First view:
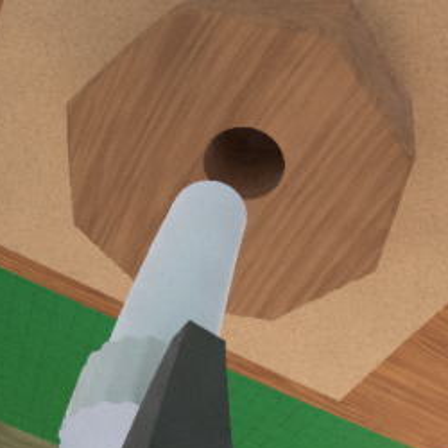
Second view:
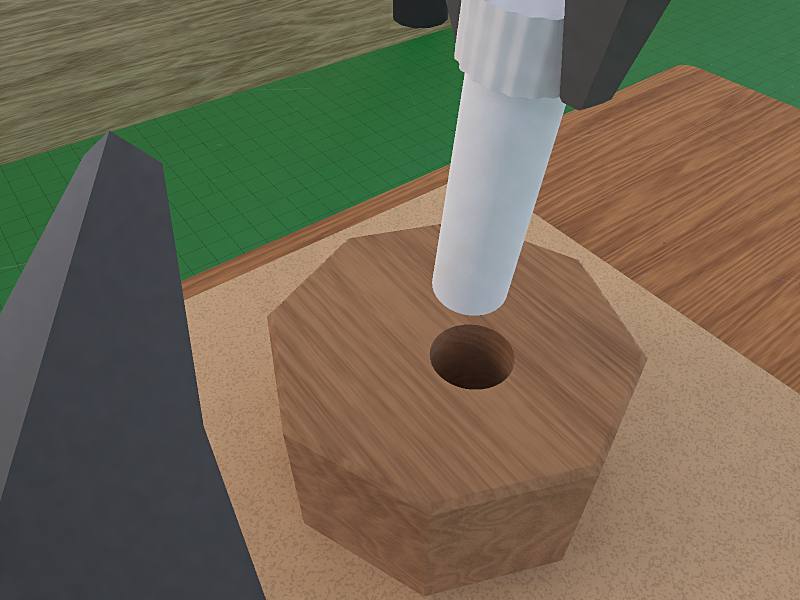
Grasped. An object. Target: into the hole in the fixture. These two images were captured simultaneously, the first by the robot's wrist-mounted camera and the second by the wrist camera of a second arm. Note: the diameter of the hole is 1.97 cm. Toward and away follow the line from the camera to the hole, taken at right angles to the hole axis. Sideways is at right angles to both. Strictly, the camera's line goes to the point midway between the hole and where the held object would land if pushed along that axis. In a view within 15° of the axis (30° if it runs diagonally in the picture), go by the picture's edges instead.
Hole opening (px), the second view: (472, 355)
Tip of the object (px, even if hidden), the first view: (209, 213)
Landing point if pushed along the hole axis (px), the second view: (463, 339)
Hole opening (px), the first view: (243, 164)
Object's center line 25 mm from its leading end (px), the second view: (488, 203)
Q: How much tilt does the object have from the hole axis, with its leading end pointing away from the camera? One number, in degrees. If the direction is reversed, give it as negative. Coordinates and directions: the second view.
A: +6.0
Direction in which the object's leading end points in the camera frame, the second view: [-0.06, 0.62, 0.78]
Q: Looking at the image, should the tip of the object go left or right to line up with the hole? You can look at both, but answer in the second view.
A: Right
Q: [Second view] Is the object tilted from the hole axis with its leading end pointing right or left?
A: Left
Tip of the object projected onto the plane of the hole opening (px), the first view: (227, 176)
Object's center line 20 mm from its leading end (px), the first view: (191, 261)
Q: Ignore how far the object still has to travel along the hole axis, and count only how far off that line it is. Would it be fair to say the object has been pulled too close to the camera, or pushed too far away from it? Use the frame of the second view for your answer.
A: pushed
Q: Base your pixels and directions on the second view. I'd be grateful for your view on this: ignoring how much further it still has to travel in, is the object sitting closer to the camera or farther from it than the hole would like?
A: farther
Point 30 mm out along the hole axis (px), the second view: (484, 257)
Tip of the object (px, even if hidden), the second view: (469, 288)
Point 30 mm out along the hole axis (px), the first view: (210, 235)
